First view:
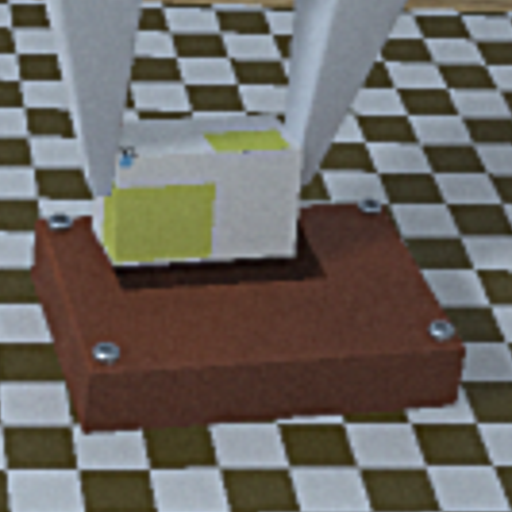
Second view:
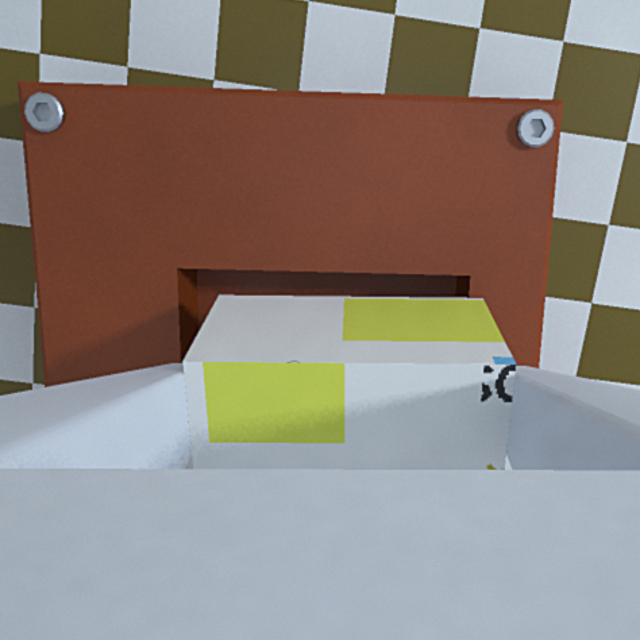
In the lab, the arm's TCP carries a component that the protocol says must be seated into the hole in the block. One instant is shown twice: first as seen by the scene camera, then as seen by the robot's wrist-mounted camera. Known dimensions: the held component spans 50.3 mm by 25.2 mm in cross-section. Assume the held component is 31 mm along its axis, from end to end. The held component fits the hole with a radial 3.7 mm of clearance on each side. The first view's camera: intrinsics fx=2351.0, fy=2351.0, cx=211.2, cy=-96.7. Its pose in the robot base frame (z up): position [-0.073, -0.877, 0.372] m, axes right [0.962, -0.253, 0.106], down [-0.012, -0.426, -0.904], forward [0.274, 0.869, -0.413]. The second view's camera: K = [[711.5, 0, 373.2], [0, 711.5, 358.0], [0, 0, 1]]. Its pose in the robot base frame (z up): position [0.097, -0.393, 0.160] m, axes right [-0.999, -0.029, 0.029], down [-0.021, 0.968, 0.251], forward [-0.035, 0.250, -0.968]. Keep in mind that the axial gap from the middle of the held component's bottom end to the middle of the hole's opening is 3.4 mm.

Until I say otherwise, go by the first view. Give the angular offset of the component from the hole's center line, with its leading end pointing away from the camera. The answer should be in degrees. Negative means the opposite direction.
-8.7

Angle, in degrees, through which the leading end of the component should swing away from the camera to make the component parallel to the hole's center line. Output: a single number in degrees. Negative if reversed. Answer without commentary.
8.7

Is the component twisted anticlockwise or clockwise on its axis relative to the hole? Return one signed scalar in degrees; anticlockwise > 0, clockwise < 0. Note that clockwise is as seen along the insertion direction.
0.7

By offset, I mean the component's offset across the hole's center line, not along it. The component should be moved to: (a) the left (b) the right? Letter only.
b

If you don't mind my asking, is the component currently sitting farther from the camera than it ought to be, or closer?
closer

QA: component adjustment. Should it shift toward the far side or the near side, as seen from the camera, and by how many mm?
Far side, 1.7 mm

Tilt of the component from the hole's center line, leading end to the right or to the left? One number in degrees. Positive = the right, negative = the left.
2.9

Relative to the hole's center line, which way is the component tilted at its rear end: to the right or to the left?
left

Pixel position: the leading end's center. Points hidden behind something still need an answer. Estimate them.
(192, 241)

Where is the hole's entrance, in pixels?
(210, 251)

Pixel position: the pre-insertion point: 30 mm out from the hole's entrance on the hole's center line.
(222, 156)

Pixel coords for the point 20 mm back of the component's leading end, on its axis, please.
(197, 173)

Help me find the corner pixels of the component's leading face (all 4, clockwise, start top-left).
(92, 227), (266, 218), (294, 255), (114, 266)

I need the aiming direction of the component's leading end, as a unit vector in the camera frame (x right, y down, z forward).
[-0.06, 0.96, 0.27]

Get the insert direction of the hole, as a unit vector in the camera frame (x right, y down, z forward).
[-0.11, 0.90, 0.41]

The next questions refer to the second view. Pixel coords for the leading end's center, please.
(351, 357)

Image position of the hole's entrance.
(323, 351)

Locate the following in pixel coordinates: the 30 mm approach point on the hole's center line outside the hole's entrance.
(316, 396)

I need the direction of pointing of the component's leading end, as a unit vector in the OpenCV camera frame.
[-0.02, -0.40, 0.92]

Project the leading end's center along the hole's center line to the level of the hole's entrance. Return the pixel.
(351, 352)

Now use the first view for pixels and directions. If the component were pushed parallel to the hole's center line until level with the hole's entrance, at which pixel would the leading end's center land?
(191, 252)
